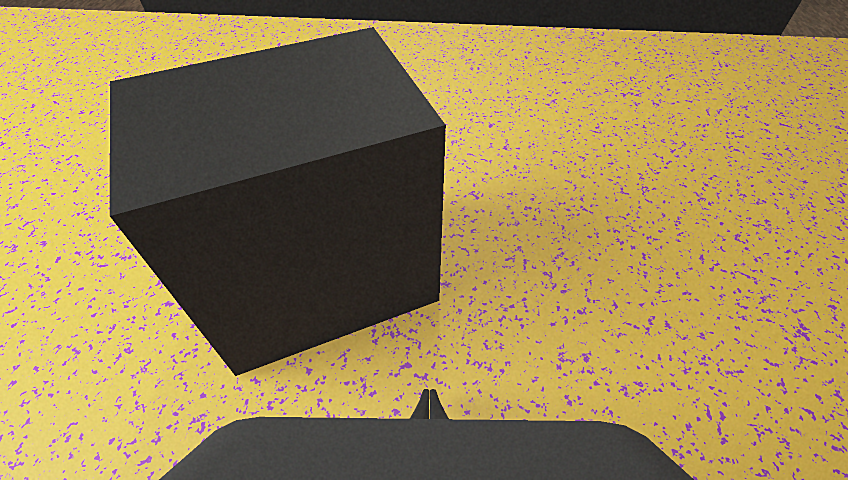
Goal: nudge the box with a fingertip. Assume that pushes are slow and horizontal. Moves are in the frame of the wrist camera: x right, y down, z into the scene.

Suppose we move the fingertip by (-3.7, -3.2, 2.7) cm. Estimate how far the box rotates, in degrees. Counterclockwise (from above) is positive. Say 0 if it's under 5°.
0

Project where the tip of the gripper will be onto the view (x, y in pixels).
(338, 295)
